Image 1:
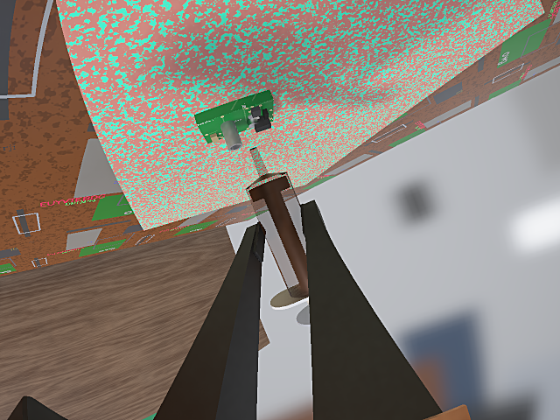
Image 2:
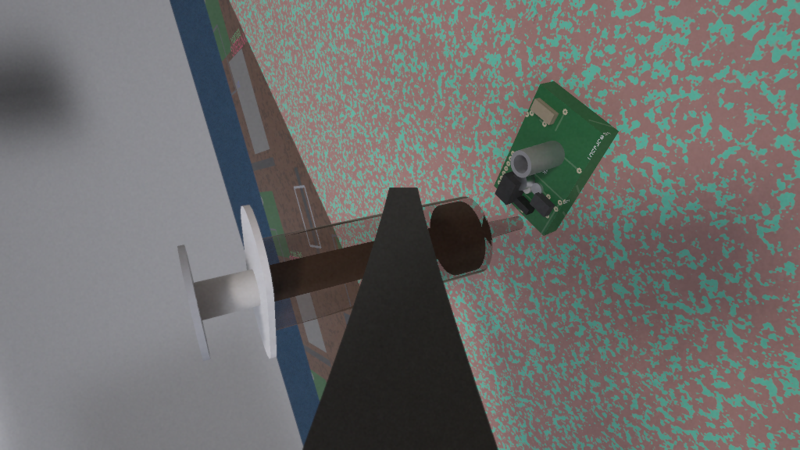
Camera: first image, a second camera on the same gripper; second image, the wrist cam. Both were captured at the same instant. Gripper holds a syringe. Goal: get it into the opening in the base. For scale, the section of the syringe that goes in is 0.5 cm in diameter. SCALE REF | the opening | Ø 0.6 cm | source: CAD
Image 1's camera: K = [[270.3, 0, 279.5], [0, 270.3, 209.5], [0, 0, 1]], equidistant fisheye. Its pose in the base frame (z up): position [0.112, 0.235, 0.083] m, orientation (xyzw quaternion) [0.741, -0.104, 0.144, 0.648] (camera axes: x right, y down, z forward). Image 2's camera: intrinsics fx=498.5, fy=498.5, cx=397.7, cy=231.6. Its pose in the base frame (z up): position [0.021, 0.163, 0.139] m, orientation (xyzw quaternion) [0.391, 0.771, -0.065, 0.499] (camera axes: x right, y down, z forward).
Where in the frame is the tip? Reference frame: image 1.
(253, 148)
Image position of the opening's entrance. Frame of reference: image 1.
(235, 147)
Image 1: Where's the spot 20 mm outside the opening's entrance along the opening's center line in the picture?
(246, 178)
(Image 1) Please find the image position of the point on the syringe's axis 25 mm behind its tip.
(271, 194)
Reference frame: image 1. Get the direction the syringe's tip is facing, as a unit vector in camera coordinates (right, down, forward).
[-0.38, -0.92, -0.04]
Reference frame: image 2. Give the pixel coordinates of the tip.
(519, 222)
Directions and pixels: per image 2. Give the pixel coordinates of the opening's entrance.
(520, 164)
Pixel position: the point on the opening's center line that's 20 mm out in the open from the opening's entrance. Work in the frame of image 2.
(473, 179)
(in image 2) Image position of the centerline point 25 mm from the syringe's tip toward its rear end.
(448, 240)
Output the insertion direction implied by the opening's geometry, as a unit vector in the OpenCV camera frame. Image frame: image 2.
[0.82, -0.29, 0.49]
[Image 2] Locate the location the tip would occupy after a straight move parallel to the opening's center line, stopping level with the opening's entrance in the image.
(542, 213)
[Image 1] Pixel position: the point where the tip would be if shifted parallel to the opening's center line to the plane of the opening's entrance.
(246, 131)
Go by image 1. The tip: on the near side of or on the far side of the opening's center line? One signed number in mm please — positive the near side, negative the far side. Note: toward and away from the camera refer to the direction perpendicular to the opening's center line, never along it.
15
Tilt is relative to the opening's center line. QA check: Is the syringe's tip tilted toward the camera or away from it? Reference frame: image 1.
The tip is tilted 9° toward the camera.
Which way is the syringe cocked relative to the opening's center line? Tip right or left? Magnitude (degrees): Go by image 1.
2° left
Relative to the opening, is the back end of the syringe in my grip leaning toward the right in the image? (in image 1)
Yes
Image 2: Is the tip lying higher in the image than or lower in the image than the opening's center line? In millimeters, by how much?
17 mm lower
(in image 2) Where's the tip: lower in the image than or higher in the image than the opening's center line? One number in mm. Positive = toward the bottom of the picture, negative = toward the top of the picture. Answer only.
17
